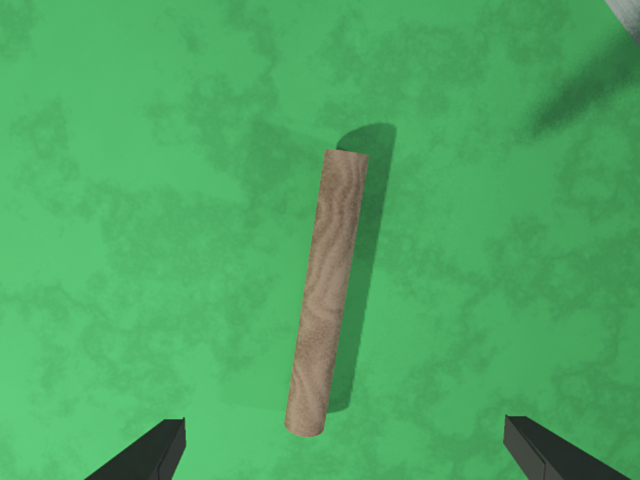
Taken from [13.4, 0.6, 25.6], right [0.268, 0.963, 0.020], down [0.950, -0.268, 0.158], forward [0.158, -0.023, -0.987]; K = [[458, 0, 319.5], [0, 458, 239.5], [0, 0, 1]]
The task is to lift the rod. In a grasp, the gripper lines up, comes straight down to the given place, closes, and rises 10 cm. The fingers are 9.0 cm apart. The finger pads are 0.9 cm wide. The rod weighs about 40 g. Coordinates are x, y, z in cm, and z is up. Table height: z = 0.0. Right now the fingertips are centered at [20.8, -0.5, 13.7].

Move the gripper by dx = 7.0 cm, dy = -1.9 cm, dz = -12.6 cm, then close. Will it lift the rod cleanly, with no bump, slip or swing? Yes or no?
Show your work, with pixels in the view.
Open fingertips: [251, 422] and [406, 420]
Their height above the table: 1.1 cm
Way in: clear.
The fingers overlap it by 1.2 cm from their tips.
Width at the pads: 2.4 cm
Once gripped, the pads press on it head-on.
Weight: about 40 g
Center of mass: [324, 295], 7.7 cm horizontally from the middle of where it's gripped
The pads can hold that.
Answer: Yes

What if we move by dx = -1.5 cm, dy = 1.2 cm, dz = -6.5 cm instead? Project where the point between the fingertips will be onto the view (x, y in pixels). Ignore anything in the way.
[352, 302]

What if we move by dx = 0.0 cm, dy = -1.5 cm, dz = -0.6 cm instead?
[296, 432]
